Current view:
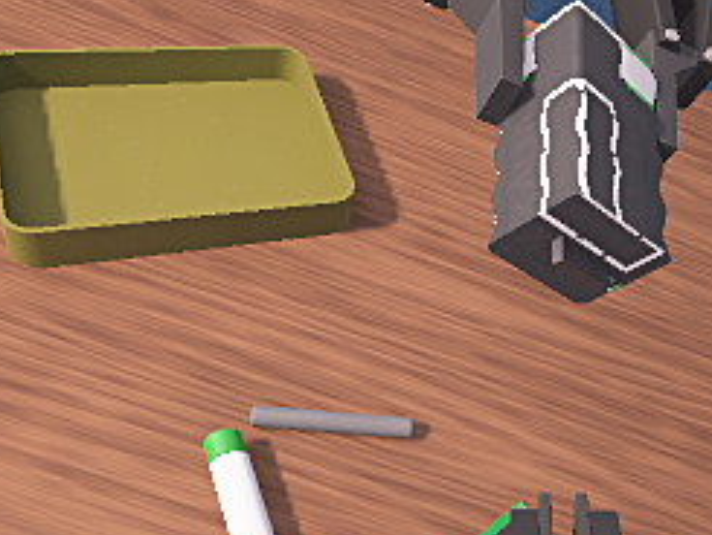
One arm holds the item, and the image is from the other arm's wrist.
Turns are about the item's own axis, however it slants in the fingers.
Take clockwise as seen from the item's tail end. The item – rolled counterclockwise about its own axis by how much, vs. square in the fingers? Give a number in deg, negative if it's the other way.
+19
